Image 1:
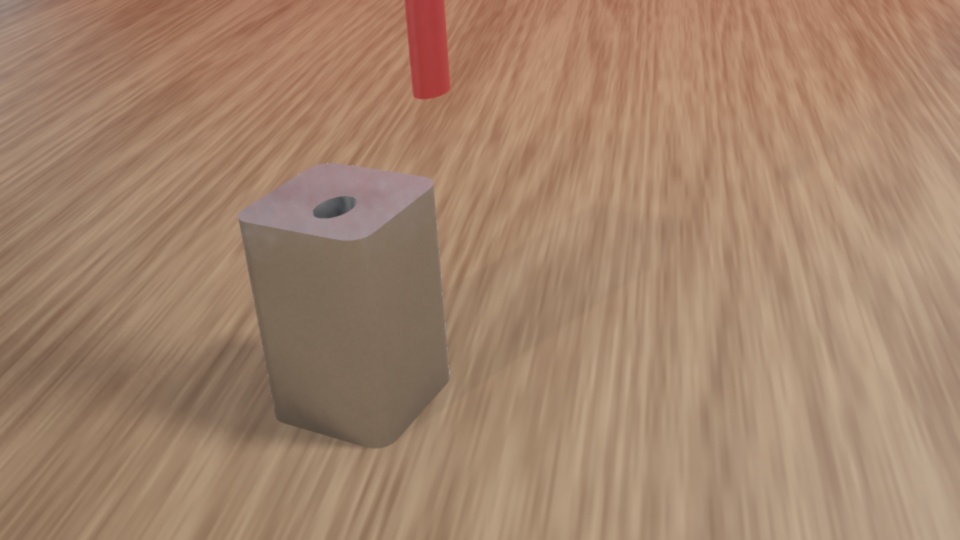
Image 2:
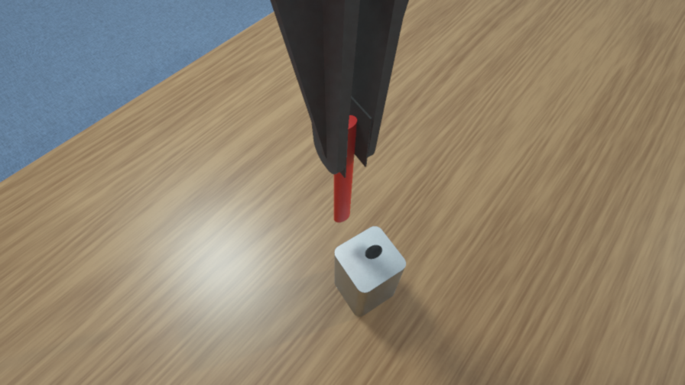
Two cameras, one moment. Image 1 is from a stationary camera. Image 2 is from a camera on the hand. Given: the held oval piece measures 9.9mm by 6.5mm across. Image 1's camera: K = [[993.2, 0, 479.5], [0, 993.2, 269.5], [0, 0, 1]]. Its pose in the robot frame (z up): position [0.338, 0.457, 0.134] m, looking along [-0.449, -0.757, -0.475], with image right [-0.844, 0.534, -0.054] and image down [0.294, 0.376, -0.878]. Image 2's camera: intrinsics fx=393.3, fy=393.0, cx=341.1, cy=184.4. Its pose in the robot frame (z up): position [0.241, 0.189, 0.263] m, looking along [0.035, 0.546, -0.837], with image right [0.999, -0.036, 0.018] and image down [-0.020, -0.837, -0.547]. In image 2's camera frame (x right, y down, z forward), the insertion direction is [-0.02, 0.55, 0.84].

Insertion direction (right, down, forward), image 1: [0.05, 0.88, 0.47]

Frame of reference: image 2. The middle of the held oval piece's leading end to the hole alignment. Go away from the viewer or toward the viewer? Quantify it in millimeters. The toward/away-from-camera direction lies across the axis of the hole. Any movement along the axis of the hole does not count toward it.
Toward, 8.0 mm

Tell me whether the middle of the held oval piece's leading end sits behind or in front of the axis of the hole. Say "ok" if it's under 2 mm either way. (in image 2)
Behind
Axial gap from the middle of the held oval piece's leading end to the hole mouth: 23.4 mm
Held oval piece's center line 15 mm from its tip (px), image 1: [425, 13]
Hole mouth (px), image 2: [373, 251]
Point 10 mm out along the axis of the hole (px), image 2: [375, 244]
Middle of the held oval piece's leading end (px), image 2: [341, 216]
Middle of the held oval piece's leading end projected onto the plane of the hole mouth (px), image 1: [440, 201]
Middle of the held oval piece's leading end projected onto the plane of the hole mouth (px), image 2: [341, 235]
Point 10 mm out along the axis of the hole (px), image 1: [328, 161]

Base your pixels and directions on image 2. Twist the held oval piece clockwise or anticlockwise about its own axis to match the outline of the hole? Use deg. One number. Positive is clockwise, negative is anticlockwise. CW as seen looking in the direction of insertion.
2

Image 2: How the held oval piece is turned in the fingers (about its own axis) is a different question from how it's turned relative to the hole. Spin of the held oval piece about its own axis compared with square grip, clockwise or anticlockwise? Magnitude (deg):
Anticlockwise, 2°
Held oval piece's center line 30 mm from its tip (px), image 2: [343, 186]
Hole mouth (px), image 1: [334, 207]
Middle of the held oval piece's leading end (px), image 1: [431, 91]

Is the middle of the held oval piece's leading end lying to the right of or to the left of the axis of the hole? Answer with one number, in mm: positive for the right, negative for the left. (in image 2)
-20.3

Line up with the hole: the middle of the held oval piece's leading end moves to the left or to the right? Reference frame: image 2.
Right

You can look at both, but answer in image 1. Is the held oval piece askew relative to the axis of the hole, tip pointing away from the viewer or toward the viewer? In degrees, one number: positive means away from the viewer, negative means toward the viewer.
0
